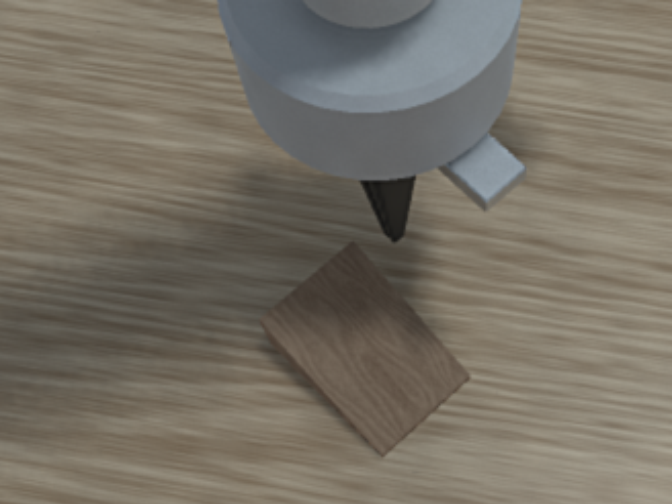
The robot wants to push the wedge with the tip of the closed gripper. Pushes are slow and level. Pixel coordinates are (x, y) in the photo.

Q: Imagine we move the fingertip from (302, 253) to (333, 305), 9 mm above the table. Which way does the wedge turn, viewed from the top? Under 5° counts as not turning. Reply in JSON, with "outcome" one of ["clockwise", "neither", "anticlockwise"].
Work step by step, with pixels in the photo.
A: In the photo, it goes mostly down.
The center of mass is at (353, 338).
The push's line passes through the center of mass.
Pushing down, through the center of mass, slides it with almost no turn.
Answer: {"outcome": "neither"}
